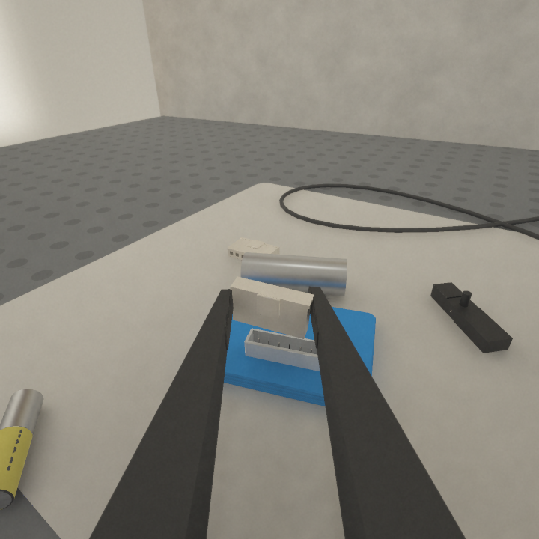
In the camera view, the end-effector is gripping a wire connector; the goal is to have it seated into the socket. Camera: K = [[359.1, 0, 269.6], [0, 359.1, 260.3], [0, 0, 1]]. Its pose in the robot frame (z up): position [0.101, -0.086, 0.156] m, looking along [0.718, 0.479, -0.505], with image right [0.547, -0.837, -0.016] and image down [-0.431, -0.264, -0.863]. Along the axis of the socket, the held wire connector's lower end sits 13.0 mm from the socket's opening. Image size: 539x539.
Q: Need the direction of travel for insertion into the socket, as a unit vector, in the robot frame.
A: [0.00, 0.00, -1.00]
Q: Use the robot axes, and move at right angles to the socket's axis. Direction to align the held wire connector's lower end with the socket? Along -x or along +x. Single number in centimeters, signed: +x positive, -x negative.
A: 0.46
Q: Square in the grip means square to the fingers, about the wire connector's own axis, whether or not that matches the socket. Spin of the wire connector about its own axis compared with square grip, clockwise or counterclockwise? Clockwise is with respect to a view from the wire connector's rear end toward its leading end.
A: Clockwise
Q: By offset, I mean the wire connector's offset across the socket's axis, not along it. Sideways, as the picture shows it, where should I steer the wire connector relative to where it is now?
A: Further right
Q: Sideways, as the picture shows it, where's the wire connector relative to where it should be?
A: Too far left
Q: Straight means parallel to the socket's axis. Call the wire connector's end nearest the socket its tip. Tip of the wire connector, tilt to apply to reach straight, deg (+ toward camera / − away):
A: 4°
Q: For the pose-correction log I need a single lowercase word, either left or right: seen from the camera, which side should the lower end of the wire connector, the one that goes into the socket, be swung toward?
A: right
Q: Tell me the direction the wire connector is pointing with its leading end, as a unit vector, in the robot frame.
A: [0.03, 0.08, -1.00]
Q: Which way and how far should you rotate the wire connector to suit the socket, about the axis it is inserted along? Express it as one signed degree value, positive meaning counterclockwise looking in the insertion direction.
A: +2°
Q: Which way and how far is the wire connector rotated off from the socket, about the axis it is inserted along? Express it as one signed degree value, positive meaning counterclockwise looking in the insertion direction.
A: -2°
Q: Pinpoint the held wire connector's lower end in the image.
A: (270, 324)
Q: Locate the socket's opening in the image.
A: (284, 341)
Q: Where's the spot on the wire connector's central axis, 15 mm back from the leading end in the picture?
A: (271, 302)
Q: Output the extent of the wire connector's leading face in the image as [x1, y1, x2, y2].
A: [232, 310, 308, 339]
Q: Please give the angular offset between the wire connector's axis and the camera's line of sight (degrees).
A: 46
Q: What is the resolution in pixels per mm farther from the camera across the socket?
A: 1.3
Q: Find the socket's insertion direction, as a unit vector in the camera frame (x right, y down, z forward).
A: [0.02, 0.86, 0.51]
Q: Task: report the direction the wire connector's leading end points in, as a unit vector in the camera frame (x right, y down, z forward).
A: [-0.03, 0.83, 0.56]
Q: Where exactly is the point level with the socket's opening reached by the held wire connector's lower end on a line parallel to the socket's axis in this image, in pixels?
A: (270, 342)
